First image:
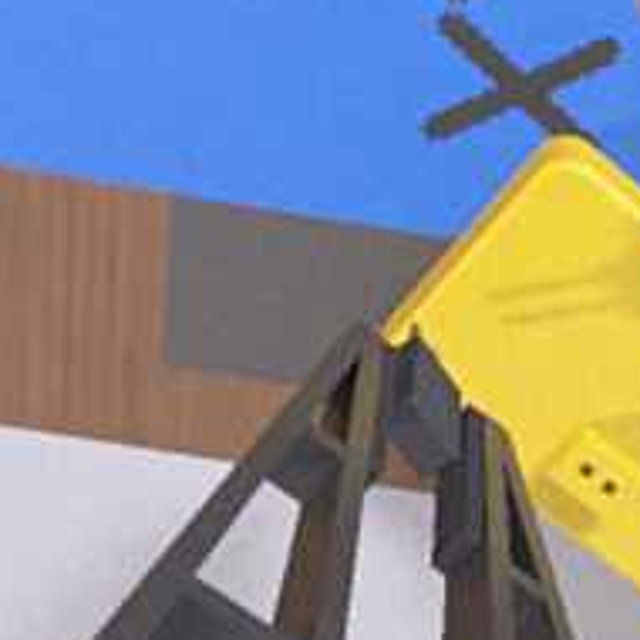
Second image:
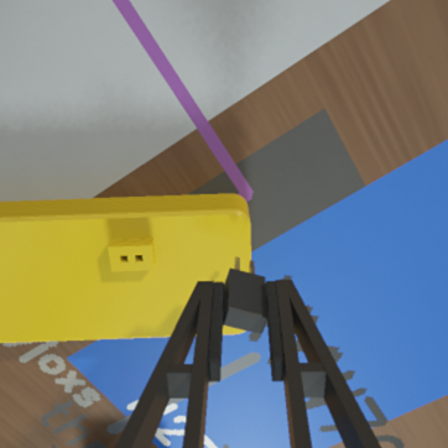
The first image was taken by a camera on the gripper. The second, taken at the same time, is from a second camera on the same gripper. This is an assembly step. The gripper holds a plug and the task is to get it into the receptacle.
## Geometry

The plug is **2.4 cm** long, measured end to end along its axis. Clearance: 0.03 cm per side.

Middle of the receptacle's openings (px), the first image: (597, 481)
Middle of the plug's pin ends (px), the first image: (425, 339)
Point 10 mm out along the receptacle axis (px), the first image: (600, 524)
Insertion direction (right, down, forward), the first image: [0.05, -0.42, 0.91]
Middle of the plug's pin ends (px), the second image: (244, 260)
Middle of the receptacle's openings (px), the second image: (131, 258)
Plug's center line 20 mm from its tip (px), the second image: (244, 309)
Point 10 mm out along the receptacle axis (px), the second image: (124, 280)
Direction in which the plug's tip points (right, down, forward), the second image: [0.02, -0.52, 0.85]
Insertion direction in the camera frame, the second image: [-0.03, -0.50, 0.87]
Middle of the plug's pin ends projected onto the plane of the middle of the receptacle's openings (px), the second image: (244, 258)
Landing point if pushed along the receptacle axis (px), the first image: (425, 336)

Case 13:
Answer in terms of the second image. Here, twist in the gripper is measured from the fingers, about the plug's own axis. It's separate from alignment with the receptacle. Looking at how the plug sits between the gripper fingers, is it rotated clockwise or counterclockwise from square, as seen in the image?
Clockwise

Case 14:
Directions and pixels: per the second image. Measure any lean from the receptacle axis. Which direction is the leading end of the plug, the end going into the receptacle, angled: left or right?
right

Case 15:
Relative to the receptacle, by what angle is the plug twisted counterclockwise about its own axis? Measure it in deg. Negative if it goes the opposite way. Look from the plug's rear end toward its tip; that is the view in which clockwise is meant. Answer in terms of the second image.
-17

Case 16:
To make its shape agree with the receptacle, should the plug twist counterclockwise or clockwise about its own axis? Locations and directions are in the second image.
Counterclockwise

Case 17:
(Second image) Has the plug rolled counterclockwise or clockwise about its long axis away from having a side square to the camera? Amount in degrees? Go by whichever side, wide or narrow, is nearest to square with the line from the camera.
Clockwise, 17 degrees

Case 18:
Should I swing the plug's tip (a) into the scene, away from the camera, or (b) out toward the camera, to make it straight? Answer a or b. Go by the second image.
a

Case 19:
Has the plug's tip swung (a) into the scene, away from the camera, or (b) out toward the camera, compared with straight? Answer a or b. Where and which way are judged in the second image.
b
